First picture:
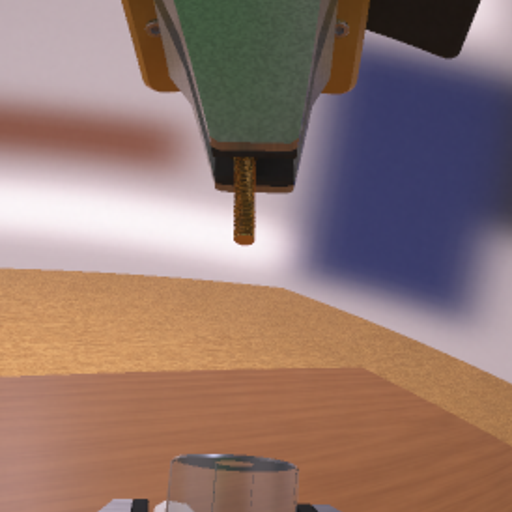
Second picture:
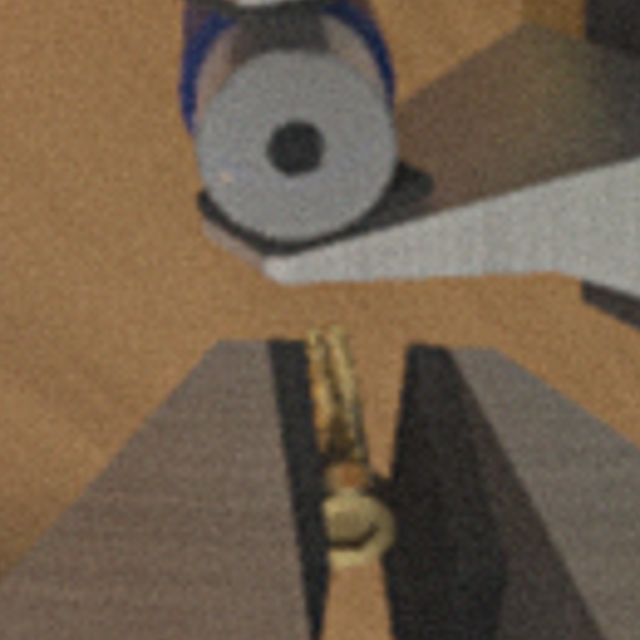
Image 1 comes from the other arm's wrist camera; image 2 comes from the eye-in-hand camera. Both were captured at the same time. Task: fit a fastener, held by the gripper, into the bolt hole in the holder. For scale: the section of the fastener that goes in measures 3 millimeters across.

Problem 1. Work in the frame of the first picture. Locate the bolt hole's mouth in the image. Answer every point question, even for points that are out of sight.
(234, 463)
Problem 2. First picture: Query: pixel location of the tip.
(244, 240)
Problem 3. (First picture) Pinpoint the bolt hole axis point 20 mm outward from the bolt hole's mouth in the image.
(243, 304)
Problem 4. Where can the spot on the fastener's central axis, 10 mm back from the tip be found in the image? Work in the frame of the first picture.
(244, 181)
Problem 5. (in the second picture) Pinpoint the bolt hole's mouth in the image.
(296, 148)
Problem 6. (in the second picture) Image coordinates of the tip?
(324, 345)
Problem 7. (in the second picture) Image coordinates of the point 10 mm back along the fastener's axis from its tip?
(337, 444)
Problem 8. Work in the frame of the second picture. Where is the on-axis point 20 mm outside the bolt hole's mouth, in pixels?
(313, 269)
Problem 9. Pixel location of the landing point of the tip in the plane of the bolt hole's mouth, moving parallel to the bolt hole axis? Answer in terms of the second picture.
(296, 148)
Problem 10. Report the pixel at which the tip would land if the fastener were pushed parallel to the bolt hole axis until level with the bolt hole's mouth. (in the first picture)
(234, 463)
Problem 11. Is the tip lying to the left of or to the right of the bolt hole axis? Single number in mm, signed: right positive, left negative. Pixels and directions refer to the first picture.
0
